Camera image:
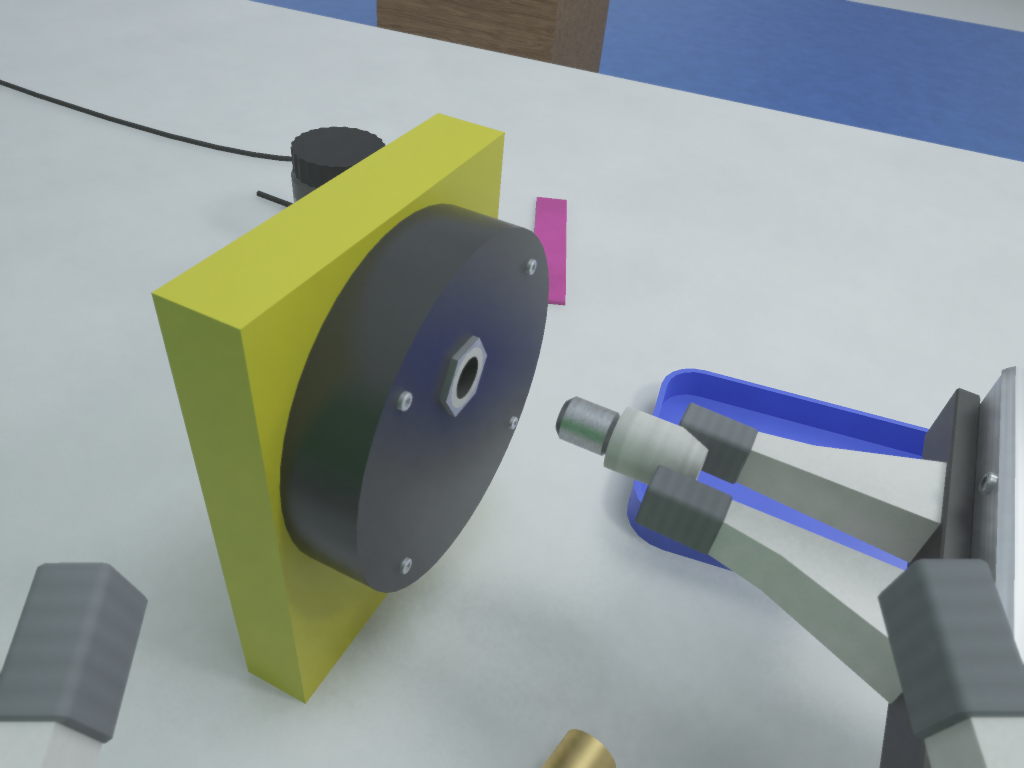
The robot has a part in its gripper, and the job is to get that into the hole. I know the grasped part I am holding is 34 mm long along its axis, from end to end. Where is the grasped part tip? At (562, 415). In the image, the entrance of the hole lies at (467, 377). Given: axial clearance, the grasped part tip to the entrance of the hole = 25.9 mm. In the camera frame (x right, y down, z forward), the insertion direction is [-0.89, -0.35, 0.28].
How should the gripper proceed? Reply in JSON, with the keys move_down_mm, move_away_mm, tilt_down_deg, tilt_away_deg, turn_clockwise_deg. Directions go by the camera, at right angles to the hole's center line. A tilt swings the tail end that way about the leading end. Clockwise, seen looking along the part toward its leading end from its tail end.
{"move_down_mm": 0.0, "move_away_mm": 0.0, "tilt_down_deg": 0, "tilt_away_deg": 0, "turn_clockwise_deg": 0}
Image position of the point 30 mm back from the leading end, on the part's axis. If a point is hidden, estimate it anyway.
(681, 462)
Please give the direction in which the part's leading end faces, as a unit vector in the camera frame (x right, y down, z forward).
[-0.89, -0.35, 0.28]
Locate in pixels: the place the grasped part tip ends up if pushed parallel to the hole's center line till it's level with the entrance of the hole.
(467, 377)
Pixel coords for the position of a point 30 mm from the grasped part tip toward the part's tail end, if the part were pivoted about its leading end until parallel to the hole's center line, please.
(681, 462)
